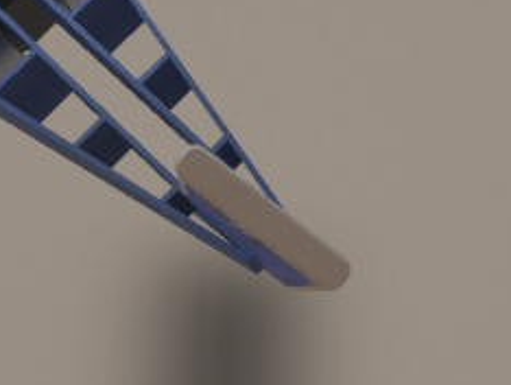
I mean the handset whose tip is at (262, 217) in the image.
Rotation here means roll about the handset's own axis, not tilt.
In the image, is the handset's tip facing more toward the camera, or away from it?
Toward
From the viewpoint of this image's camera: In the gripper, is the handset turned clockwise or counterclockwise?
Counterclockwise
